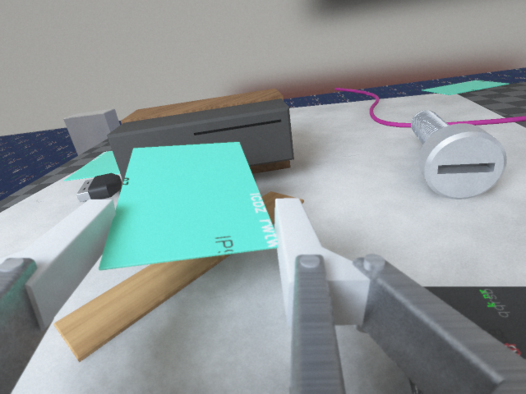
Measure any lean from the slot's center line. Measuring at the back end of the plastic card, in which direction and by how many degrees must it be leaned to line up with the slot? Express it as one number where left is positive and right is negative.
+7°
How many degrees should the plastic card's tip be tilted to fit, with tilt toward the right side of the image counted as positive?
7°
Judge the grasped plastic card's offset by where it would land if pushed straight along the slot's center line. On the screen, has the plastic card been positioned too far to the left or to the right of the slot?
It has been positioned too far to the left.
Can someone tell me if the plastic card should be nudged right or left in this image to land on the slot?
It should be nudged right.
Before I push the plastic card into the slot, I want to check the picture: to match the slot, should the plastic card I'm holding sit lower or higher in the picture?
higher
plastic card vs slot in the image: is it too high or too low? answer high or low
low
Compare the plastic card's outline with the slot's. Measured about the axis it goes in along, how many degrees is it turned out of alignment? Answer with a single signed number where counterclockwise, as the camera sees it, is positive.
-8 degrees
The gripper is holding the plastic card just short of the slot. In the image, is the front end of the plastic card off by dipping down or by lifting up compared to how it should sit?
up
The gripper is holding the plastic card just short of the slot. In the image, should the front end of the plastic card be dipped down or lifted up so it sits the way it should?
down
